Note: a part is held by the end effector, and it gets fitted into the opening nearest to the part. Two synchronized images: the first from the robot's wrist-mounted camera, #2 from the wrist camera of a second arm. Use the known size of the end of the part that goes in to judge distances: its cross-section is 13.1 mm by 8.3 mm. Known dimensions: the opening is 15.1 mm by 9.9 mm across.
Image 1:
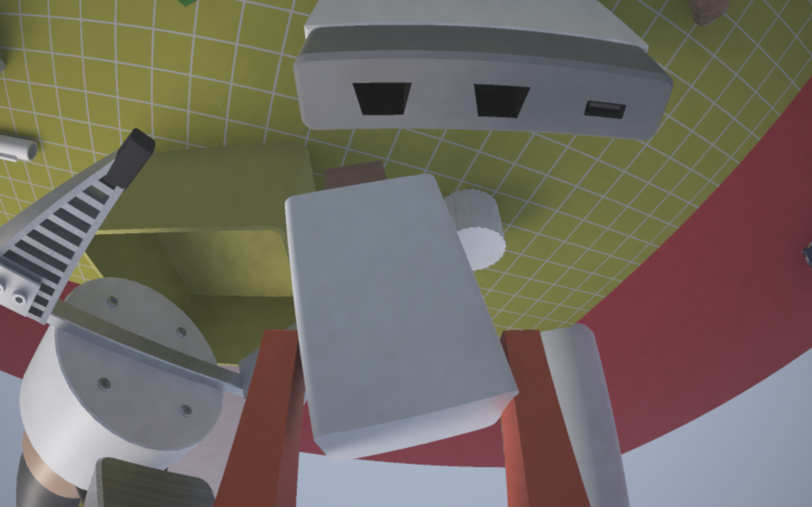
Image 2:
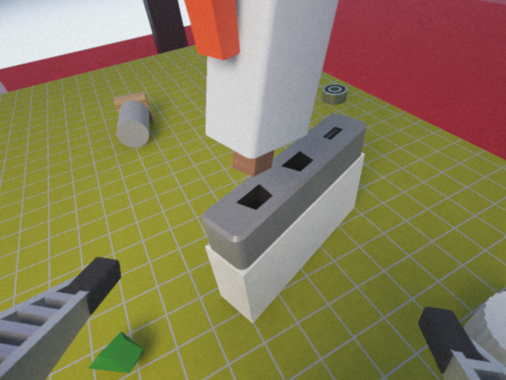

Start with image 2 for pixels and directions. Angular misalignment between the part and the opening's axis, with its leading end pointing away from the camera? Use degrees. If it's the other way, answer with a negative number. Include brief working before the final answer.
If it were straight, the part would be seen about 52° from end-on
It's seen about 59° from end-on
Its tail end leans 59 - 52 = 7° away from the camera, so its leading end points towards the camera
Answer: -7

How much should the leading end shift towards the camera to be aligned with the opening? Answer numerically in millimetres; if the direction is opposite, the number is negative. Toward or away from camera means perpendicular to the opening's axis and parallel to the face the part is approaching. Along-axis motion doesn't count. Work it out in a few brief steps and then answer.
Image 2: leading end at x=253, y=167, opening at x=256, y=197
Image 1: leading end at x=353, y=177, opening at x=382, y=99
Let g be the gap along the axis, d the offset away from image 2's camera, and s the offset to the right in image 2
s ≈ 0.4 mm
In image 2 it looks 10.6 mm out along the axis: 0.72 g + 0.7 d = 10.6
In image 1 it looks 18.1 mm out along the axis: 0.49 g - 0.68 d + 0.54 s = 18.1
Solving: g = 23.7 mm, d = -9.2 mm
Answer: -9.2

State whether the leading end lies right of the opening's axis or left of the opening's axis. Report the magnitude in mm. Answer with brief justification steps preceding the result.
Leading end at x=253, y=167, opening at x=256, y=197
Gap along the axis ≈ 23.6 mm
Pushed straight in, it lands at x=258, y=213
Its miss has a component of 1.0 px right
Scale that way ≈ 2.4 px/mm
Offset = 1.0 / 2.4 = 0.4 mm
Answer: 0.4 mm right

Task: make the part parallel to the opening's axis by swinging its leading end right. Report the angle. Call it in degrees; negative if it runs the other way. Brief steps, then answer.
Leading end at x=253, y=167
30 mm back along its center line: x=265, y=80
If it were straight, that would be at x=244, y=85
The difference has a component of 21.8 px right
At about 3.46 px/mm, that's 21.8 / 3.46 = 6.3 mm
Its tail end leans asin(6.3 / 30) = 12° that way, so its leading end points left
Answer: 12

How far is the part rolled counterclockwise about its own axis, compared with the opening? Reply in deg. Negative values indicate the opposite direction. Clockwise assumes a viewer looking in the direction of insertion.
0
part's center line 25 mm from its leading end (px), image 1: x=374, y=266
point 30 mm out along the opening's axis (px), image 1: x=377, y=171
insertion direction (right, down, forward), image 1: [0.00, -0.76, 0.65]
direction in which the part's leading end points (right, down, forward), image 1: [-0.23, -0.78, 0.59]
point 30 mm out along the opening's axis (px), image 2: x=249, y=138
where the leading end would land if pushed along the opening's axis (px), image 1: x=360, y=121

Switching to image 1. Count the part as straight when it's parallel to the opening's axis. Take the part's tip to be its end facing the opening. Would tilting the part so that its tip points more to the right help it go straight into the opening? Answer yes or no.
yes

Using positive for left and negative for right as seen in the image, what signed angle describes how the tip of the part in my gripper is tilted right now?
14°
